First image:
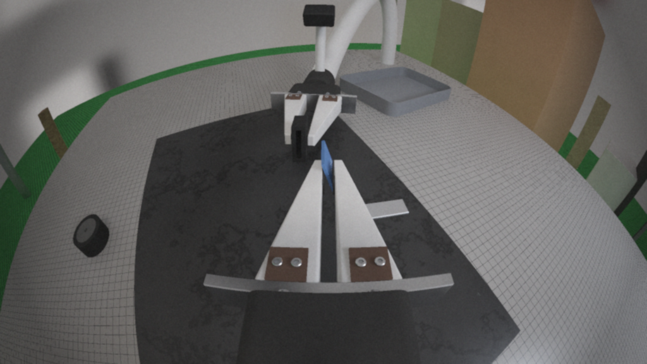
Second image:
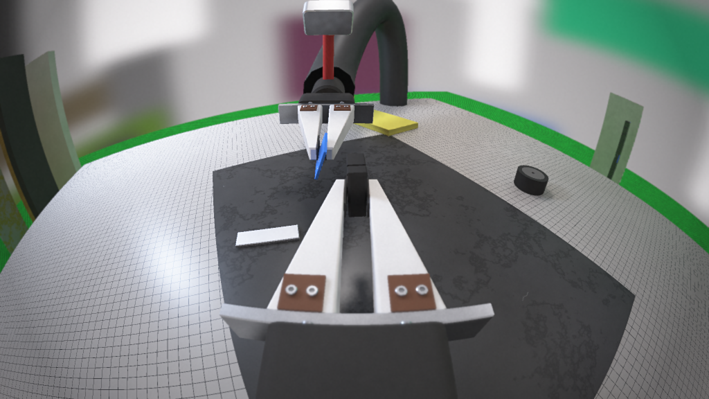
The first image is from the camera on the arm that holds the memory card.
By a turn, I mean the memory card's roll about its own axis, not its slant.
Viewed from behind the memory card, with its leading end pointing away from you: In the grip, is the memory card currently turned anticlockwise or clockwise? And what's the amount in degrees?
anticlockwise, 18°

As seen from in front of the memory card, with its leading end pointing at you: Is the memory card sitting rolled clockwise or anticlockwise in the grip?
clockwise

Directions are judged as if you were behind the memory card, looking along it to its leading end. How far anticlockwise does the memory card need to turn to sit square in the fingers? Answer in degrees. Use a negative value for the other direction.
-18
